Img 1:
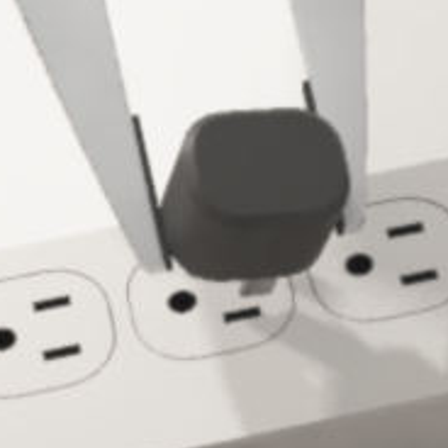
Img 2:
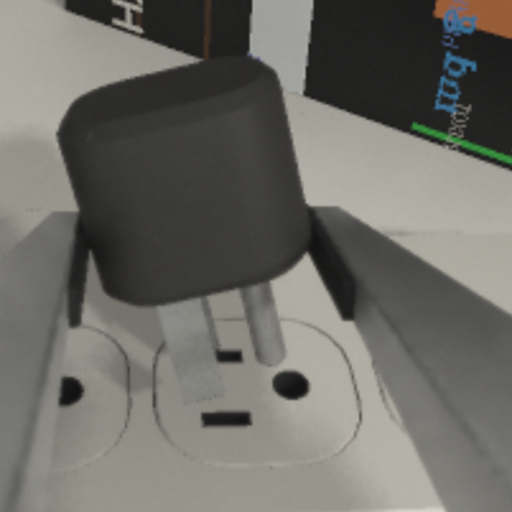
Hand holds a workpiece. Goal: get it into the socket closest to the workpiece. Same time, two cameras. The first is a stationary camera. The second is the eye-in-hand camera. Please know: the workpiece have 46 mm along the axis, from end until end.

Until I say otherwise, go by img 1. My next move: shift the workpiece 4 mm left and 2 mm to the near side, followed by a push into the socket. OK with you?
No. Swing the workpiece's upper end 14° left and 16° to the far side, pivoting on its lower end. Then make that move, and guide it straight in.
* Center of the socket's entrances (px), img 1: x=210, y=295
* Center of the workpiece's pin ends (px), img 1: x=223, y=266
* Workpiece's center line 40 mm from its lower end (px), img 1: x=262, y=177
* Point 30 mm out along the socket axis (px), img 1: x=193, y=199
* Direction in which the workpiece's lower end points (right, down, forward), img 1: [-0.29, 0.36, 0.89]
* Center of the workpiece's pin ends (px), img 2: x=235, y=367
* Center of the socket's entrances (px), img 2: x=254, y=385
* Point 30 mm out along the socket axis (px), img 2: x=267, y=244
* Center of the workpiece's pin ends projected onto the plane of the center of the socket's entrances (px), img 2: x=233, y=394
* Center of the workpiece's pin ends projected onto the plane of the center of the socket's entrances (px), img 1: x=227, y=286
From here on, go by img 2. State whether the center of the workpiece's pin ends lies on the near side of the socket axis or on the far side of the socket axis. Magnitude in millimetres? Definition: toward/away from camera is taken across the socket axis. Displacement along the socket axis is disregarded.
Near side, 2 mm
